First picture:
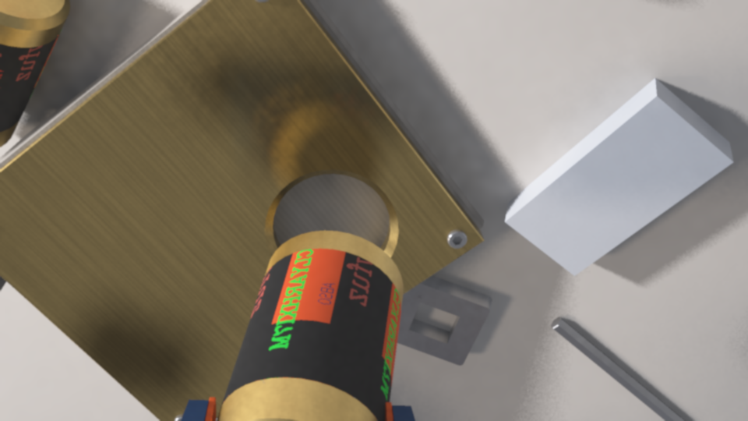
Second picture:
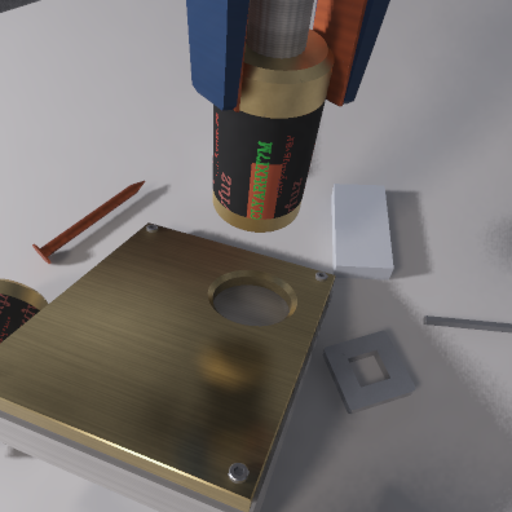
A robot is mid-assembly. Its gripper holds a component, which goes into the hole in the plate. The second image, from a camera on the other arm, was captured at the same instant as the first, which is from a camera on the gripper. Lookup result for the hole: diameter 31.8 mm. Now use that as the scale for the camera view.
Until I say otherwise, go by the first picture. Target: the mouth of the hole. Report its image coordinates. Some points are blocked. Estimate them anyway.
[331, 231]
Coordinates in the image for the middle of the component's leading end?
[336, 278]
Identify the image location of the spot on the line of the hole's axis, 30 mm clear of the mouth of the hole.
[332, 287]
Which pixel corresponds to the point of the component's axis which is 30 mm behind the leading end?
[312, 381]
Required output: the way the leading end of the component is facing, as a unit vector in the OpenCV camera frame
[0.12, -0.60, 0.79]
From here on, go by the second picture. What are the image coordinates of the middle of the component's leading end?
[256, 204]
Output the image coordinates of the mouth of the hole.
[252, 295]
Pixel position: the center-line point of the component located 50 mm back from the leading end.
[274, 55]
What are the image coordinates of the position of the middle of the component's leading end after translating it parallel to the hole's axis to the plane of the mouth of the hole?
[246, 287]
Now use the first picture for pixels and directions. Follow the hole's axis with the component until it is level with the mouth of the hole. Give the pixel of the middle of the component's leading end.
[334, 211]
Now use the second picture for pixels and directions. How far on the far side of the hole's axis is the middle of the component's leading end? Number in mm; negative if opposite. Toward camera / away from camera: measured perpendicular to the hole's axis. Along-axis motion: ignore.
5.3
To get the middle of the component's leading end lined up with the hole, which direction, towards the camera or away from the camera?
Towards
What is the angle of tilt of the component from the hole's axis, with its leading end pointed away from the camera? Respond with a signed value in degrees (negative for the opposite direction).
16
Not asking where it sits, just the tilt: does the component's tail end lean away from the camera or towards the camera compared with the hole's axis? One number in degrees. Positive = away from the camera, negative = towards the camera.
-16
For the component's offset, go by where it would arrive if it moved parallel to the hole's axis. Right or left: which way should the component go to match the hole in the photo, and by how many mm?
Right, 2.9 mm
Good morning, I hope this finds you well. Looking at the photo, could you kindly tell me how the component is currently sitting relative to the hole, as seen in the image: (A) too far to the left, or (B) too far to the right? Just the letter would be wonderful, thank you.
A
